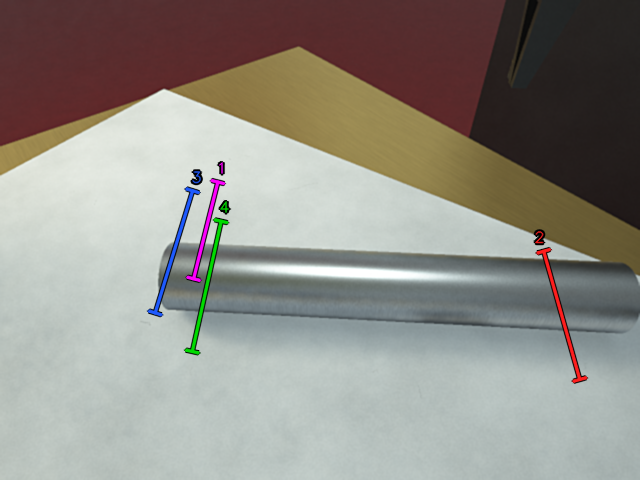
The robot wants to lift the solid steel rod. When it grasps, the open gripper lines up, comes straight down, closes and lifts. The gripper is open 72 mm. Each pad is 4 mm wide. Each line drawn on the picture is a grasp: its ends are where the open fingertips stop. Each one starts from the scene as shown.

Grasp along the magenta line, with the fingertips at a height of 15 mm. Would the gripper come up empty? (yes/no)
yes

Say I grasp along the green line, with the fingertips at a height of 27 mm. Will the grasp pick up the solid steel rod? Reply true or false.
false

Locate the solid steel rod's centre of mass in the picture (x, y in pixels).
(389, 286)
